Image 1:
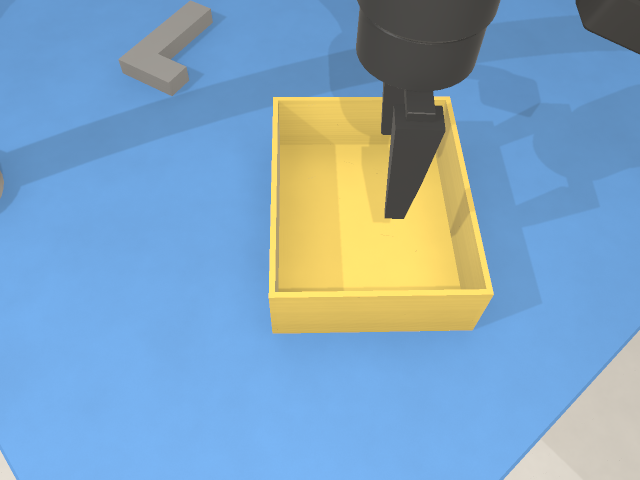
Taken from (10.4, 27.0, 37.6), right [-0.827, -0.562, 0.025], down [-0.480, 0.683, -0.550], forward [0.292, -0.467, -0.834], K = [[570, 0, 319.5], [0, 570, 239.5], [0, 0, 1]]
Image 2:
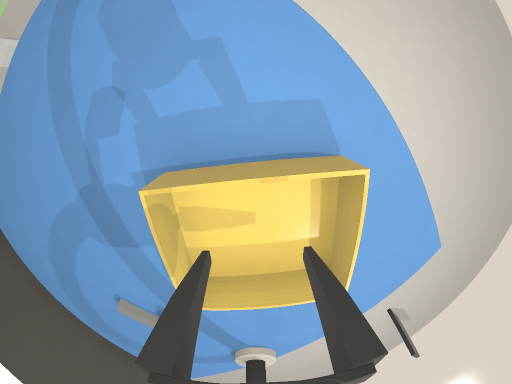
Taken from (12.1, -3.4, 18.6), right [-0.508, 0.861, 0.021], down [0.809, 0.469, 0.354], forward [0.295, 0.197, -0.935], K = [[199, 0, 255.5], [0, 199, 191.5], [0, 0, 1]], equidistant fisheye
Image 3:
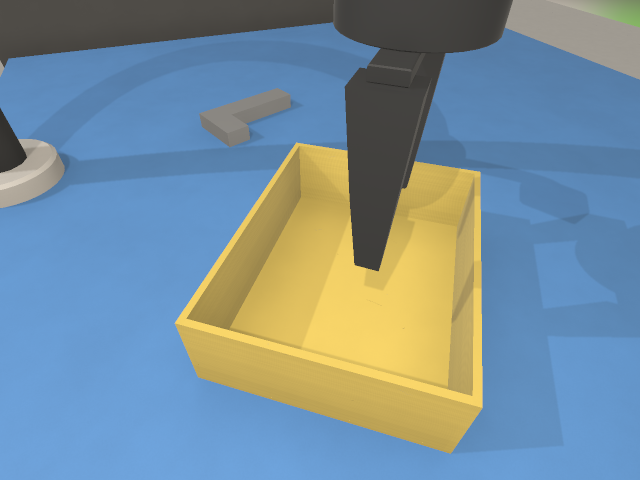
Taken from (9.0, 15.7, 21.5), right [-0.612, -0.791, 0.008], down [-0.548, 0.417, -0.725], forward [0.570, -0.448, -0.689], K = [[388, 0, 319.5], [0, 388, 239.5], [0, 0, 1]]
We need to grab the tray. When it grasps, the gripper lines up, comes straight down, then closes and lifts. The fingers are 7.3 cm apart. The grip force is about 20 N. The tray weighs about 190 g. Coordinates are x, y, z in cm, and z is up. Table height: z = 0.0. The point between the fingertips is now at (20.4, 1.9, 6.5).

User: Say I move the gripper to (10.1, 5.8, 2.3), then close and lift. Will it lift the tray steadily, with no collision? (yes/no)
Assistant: no

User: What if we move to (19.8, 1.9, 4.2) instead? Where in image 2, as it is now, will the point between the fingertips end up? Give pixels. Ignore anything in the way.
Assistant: (259, 233)

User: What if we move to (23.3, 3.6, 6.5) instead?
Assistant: (256, 284)

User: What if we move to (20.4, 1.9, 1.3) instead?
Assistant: (255, 222)

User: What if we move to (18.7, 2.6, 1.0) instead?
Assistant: (270, 211)
